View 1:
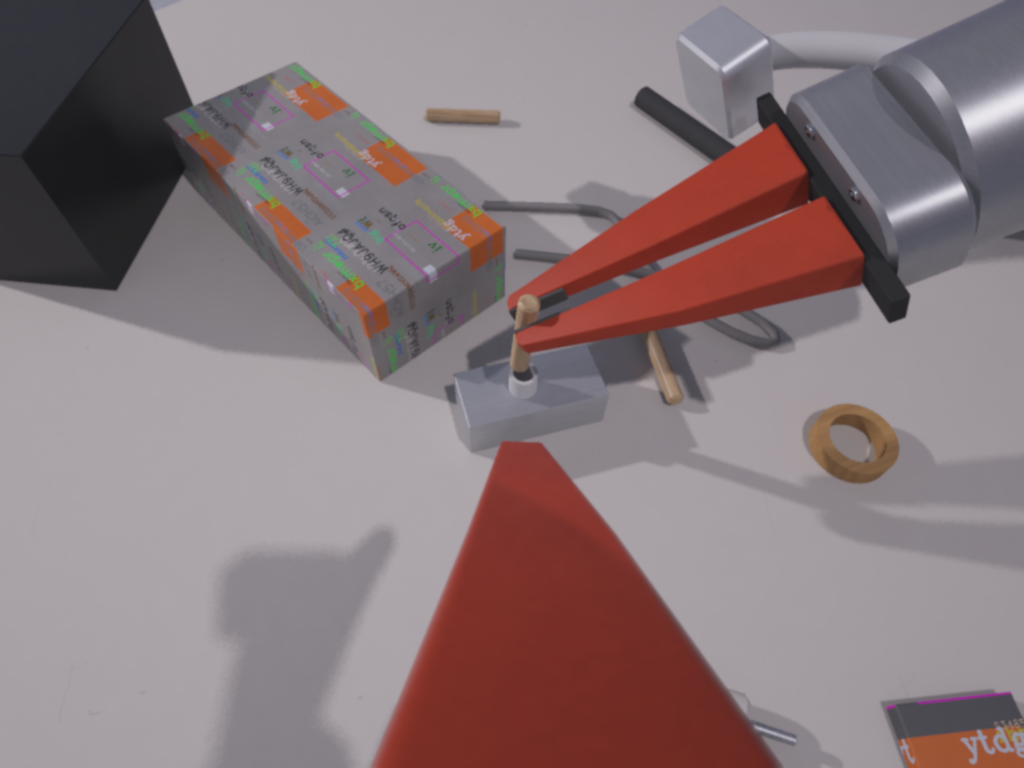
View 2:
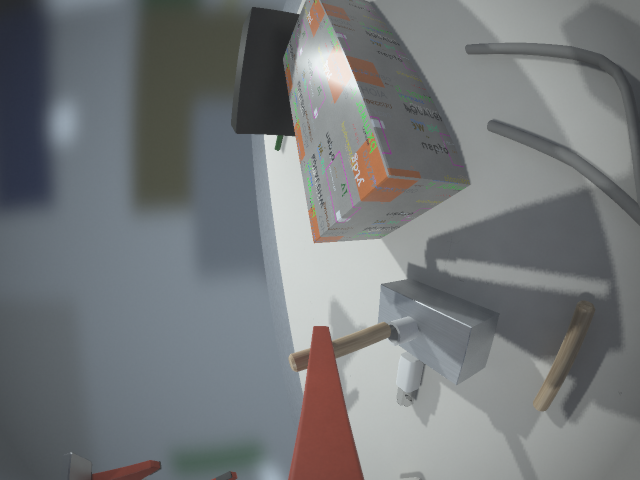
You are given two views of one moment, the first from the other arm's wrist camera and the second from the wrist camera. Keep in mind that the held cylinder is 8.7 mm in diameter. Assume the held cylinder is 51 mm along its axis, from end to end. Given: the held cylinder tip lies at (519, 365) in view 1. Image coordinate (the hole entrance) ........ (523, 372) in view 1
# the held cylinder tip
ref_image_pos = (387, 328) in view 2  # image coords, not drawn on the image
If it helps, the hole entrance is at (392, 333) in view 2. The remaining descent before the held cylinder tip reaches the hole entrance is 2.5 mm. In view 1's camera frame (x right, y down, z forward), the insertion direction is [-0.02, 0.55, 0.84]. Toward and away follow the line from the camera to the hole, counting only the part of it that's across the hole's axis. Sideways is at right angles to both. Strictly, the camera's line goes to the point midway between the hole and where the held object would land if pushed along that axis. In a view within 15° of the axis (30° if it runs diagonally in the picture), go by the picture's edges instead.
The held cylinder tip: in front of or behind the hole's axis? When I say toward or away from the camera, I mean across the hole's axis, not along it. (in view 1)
Behind

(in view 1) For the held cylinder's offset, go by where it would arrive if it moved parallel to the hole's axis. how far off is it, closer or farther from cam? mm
farther, 2.4 mm
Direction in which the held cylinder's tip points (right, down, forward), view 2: [0.91, -0.18, 0.38]
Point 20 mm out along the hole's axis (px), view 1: (525, 346)
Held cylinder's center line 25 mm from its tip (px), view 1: (523, 336)
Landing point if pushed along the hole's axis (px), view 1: (519, 368)

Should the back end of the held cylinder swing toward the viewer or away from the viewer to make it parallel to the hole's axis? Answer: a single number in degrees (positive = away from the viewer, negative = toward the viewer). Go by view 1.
6
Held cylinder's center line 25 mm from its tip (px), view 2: (344, 345)
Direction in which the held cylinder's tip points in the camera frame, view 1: [-0.07, 0.45, 0.89]

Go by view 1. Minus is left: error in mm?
-2.2 mm

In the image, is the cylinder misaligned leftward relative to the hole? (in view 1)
Yes

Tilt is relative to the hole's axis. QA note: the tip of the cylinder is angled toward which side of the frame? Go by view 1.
Left

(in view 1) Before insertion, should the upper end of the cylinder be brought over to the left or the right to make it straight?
left
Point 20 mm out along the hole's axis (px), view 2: (358, 343)
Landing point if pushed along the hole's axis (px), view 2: (391, 327)
